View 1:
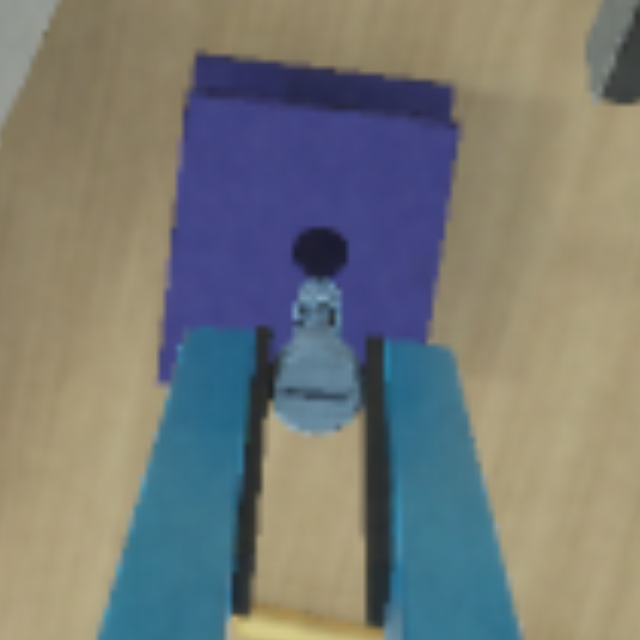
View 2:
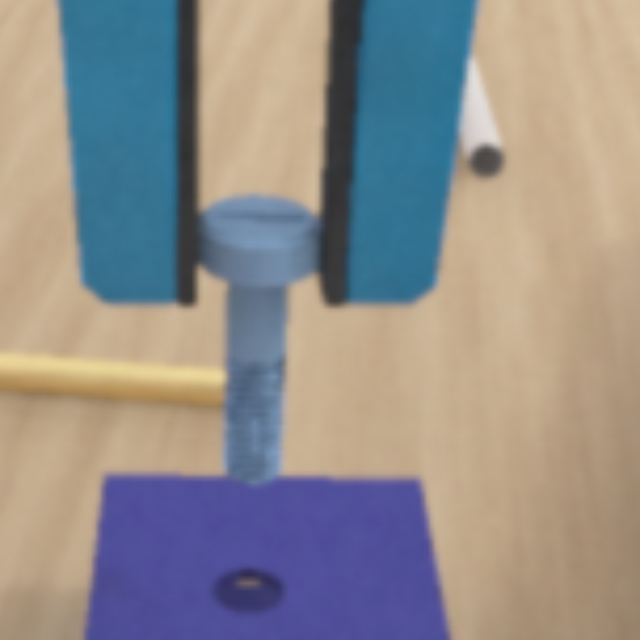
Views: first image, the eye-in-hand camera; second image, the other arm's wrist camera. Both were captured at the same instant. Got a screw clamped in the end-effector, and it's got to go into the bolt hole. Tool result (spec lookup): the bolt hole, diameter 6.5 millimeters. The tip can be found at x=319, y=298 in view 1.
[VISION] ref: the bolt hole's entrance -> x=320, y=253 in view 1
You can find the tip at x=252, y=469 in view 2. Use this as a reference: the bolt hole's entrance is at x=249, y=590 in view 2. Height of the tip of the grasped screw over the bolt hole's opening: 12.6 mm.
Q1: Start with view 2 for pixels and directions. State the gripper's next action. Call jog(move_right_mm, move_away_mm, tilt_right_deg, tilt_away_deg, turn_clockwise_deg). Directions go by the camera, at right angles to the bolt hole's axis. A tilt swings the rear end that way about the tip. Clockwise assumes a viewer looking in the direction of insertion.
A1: jog(0.0, 0.0, 0, 0, 0)
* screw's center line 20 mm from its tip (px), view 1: x=316, y=381
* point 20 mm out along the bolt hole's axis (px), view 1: x=318, y=327
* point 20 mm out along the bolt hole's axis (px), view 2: x=254, y=392
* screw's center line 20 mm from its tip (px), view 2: x=258, y=249
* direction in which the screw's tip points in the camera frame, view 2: [-0.08, 0.84, 0.54]
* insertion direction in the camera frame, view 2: [-0.08, 0.84, 0.54]
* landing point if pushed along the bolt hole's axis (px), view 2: x=249, y=590
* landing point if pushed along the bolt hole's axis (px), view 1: x=320, y=253

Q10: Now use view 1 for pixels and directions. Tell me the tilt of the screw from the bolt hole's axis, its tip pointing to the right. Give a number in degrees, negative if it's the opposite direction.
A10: 0
